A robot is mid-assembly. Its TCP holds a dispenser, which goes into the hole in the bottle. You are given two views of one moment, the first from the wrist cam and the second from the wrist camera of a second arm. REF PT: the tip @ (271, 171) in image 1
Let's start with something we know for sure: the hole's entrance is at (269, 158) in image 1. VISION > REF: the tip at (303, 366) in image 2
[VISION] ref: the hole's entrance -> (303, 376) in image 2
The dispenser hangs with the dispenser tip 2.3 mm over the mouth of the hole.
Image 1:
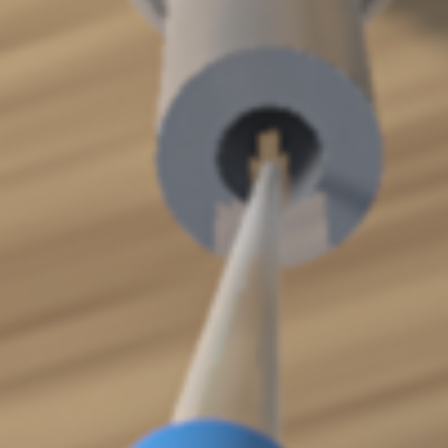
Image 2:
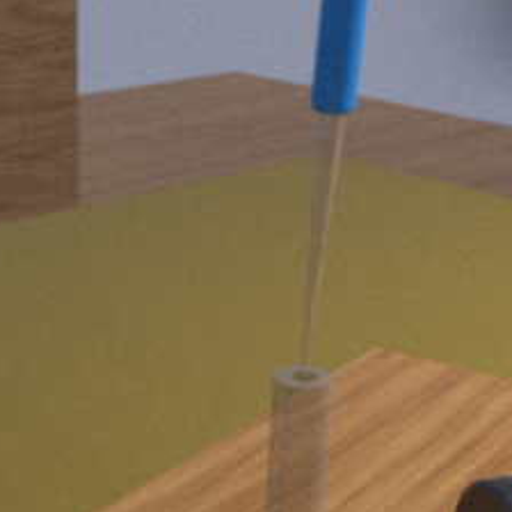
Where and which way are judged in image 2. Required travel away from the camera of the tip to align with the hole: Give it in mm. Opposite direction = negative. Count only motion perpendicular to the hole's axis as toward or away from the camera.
-0.1

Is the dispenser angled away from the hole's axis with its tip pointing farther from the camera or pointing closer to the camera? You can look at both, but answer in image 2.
closer

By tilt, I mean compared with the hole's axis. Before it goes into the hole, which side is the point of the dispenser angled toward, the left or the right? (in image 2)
It's angled toward the left.

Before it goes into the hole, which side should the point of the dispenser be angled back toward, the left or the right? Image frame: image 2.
It should be angled back toward the right.
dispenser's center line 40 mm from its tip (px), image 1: (230, 400)
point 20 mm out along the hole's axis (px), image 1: (273, 257)
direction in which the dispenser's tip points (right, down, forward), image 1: [0.03, -0.27, 0.96]
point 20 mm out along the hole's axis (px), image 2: (309, 288)
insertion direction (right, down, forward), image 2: [-0.01, 0.90, 0.44]
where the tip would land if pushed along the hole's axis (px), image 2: (302, 376)
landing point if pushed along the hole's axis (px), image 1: (271, 160)
